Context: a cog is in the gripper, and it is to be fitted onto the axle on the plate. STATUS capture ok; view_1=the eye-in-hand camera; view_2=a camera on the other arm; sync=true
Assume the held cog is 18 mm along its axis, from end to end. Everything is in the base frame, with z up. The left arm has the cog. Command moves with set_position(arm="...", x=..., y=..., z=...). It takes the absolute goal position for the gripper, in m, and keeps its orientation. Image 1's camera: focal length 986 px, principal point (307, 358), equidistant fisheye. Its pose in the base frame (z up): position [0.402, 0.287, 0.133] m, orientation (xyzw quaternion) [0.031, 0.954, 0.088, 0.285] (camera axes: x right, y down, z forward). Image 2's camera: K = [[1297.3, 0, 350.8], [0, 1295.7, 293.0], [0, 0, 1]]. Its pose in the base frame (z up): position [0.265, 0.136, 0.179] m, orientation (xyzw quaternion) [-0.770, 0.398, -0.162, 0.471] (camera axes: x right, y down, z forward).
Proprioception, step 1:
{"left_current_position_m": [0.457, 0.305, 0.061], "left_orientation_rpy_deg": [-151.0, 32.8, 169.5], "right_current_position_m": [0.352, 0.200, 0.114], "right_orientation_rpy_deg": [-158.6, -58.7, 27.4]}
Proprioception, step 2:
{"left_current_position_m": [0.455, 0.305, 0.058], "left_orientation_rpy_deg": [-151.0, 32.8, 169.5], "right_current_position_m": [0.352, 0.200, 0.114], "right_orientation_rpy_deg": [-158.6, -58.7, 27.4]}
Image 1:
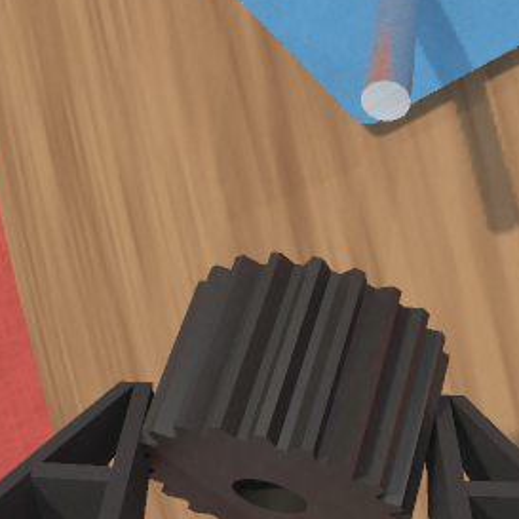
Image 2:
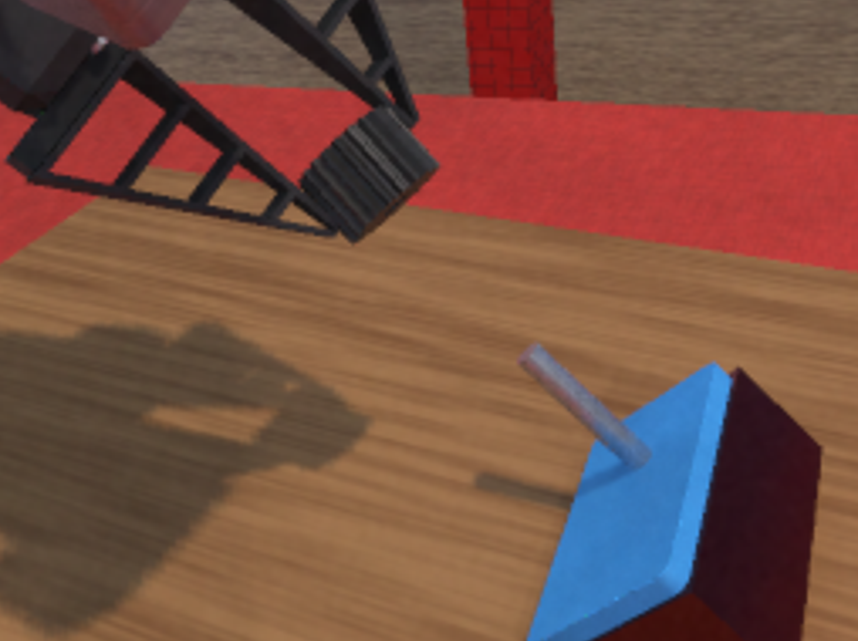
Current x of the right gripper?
0.352
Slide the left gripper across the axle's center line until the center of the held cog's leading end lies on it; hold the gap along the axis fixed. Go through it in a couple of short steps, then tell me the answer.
Now at [0.455, 0.305, 0.058]
Move by [-0.001, 0.003, -0.003]
x: 0.455 - 0.001 = 0.454
y: 0.305 + 0.003 = 0.308
z: 0.058 - 0.003 = 0.055
=> set_position(arm="left", x=0.454, y=0.308, z=0.055)
